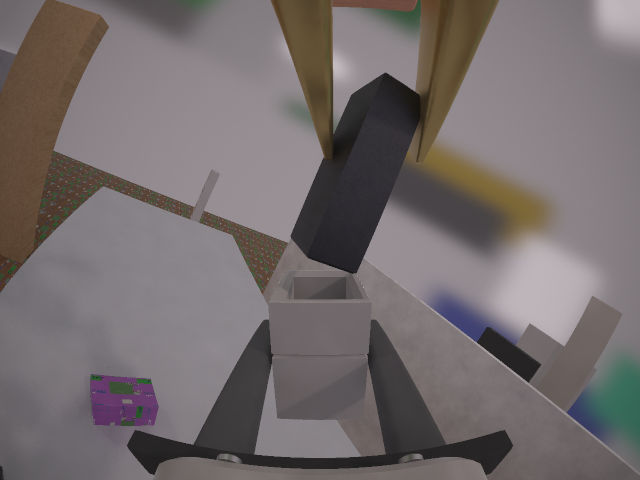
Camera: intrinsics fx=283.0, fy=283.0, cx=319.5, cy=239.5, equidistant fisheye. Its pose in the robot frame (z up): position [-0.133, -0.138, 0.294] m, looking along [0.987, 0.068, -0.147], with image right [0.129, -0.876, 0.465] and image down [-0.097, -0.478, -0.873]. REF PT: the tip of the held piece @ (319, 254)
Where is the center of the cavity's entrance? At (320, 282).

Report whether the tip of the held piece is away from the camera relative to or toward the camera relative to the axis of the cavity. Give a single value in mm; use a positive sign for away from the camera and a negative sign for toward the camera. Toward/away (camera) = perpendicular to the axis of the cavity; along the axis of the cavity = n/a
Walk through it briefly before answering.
Leading end at (319, 254), cavity at (320, 282)
Gap along the axis ≈ 10.2 mm
Pushed straight in, it lands at (319, 283)
Its miss has a component of 0.6 px toward the camera
Scale that way ≈ 0.76 px/mm
Offset = 0.6 / 0.76 = 0.8 mm
Answer: -0.8
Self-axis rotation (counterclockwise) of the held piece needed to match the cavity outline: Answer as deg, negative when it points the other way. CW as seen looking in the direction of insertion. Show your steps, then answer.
Across its leading end, its midline runs from (298, 247) to (338, 261)
Matched to the cavity, that would run from (298, 246) to (339, 263)
So it's rolled about 17° counterclockwise
Answer: -17
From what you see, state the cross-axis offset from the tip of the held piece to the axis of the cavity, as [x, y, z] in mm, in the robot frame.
[0.8, -0.1, 0.1]
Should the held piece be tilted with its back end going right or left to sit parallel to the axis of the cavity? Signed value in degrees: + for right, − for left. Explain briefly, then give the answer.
Leading end at (319, 254)
50 mm back along its center line: (374, 124)
If it were straight, that would be at (319, 111)
The difference has a component of 55.4 px right
At about 2.86 px/mm, that's 55.4 / 2.86 = 19.4 mm
Its back end leans asin(19.4 / 50) = 23° that way, so its leading end points left
Answer: -23
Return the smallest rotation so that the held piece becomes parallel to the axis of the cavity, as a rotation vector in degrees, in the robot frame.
[-23, -4, 1]
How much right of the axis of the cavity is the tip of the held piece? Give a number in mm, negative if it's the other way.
-0.3
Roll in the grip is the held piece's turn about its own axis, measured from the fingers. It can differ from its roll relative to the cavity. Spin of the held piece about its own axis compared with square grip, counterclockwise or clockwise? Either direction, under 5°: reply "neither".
counterclockwise
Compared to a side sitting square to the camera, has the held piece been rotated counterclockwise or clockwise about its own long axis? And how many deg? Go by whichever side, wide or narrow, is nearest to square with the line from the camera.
counterclockwise, 20°
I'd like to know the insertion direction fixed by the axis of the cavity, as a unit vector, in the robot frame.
[0.02, -0.47, -0.88]
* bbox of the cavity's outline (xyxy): [283, 272, 356, 297]
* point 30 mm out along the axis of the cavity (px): (320, 197)
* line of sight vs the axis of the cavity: 74°
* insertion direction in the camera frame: [0.00, 0.99, 0.12]
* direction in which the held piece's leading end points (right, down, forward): [-0.39, 0.92, 0.10]
